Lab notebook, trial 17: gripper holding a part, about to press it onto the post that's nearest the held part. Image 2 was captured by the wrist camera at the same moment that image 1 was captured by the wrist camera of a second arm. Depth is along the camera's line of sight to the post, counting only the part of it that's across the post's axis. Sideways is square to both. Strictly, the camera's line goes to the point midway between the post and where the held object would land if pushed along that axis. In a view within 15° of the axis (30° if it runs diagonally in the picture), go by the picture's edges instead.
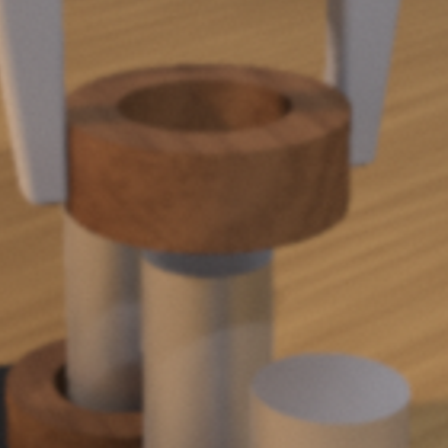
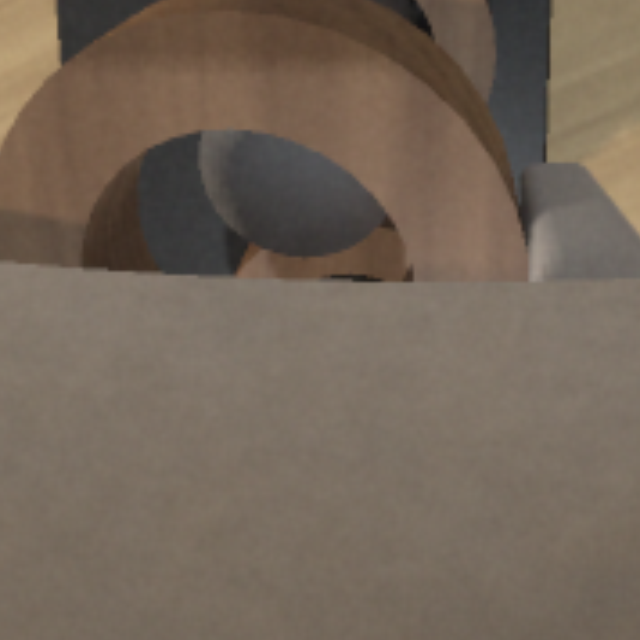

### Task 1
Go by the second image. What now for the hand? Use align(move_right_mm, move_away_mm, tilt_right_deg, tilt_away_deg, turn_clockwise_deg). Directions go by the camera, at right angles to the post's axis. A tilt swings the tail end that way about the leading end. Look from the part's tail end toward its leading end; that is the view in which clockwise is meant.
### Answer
align(0.2, -1.8, 0, 0, 0)
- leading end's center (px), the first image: (204, 200)
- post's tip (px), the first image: (207, 251)
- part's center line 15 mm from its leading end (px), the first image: (204, 117)
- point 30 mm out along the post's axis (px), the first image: (206, 88)
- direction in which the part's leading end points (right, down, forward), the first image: [0.04, 0.96, 0.29]
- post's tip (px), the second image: (298, 165)
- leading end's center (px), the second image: (275, 214)
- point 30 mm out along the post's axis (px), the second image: (247, 290)
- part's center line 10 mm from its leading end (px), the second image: (258, 256)
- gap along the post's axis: 10.4 mm
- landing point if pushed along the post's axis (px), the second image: (290, 178)
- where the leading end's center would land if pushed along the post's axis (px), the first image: (205, 255)
